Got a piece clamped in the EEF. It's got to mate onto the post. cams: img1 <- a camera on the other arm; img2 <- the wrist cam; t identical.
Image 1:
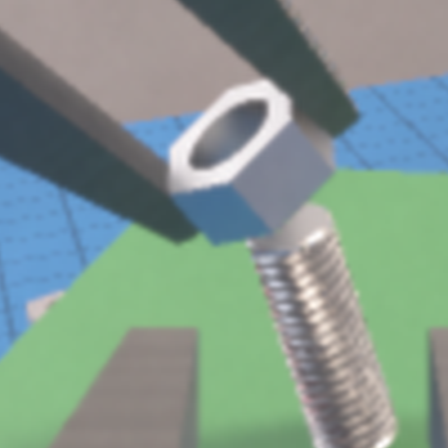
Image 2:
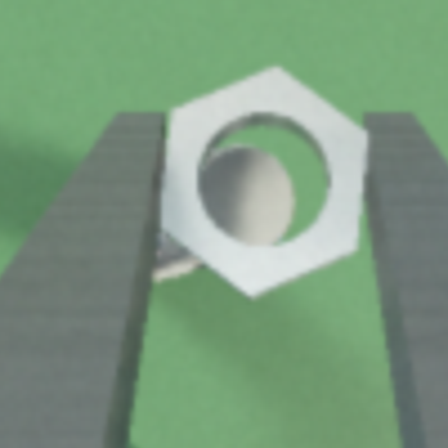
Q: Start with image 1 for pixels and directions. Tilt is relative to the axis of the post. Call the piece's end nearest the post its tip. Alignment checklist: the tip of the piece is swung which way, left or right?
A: right
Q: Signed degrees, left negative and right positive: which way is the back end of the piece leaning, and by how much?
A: -20°
